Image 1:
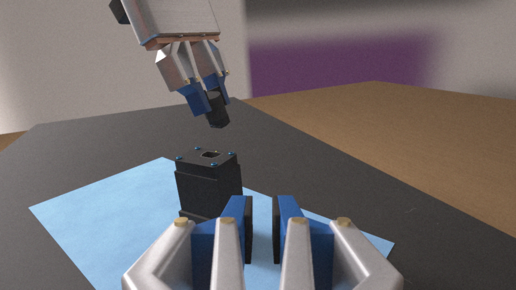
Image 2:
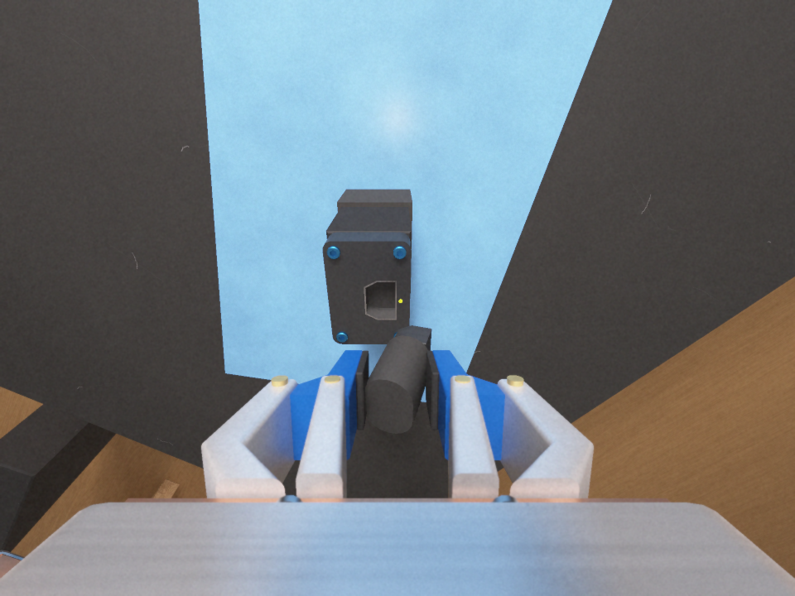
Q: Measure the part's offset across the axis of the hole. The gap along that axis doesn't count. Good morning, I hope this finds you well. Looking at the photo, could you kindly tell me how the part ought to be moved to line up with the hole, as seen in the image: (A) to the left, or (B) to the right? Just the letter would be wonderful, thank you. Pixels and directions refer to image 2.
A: A
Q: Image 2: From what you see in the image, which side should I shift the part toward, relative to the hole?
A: The left
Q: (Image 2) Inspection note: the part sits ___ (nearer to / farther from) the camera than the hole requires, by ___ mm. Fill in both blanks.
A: Farther from, 4.9 mm
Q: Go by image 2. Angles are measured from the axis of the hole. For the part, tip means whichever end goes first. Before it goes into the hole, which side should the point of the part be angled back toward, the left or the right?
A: It should be angled back toward the left.
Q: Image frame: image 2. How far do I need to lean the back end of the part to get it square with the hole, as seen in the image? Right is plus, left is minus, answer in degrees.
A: 17°
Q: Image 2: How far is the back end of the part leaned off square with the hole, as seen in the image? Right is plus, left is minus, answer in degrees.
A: -17°
